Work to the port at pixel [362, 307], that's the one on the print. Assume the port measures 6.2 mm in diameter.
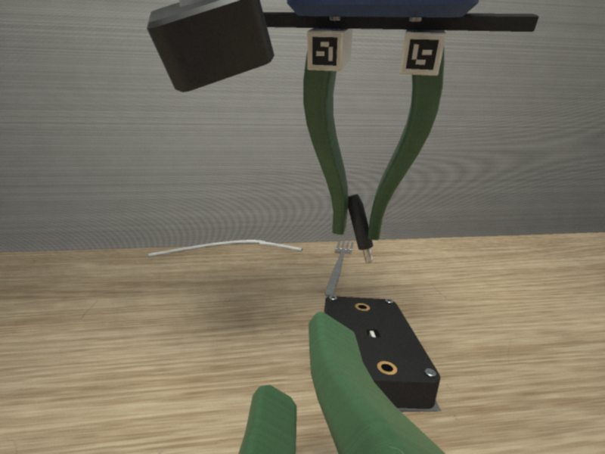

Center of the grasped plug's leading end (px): [369, 261]
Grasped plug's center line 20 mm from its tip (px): [362, 234]
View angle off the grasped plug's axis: 71°
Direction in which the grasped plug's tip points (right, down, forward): [0.27, 0.95, 0.18]
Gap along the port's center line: 29 mm
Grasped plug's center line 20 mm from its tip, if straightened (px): [373, 234]
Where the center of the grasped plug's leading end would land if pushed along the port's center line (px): [364, 299]
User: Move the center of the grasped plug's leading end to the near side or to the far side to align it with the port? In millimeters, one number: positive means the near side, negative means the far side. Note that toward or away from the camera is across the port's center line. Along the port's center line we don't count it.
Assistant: +12
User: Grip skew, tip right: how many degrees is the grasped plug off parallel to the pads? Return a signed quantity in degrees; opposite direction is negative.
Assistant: +21
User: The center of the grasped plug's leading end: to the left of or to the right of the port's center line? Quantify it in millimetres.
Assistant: 0 mm
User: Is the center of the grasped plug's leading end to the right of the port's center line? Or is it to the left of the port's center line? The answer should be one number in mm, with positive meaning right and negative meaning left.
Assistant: 0
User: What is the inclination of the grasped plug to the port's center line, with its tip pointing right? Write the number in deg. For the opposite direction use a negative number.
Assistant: +21
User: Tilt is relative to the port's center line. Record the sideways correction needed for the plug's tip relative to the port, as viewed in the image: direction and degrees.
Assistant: Left, 21°
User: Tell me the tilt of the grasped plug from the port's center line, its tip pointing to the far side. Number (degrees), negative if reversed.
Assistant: 0
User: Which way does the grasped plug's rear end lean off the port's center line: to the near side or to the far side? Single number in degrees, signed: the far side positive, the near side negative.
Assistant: 0
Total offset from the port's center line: 12 mm
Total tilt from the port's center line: 21°
